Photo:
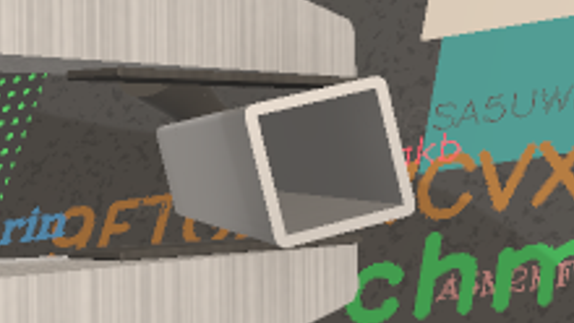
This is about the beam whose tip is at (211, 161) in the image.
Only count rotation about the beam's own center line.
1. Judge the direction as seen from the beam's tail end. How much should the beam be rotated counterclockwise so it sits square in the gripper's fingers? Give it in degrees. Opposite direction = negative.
-13

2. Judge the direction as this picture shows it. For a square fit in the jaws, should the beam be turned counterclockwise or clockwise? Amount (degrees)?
Clockwise, 13°
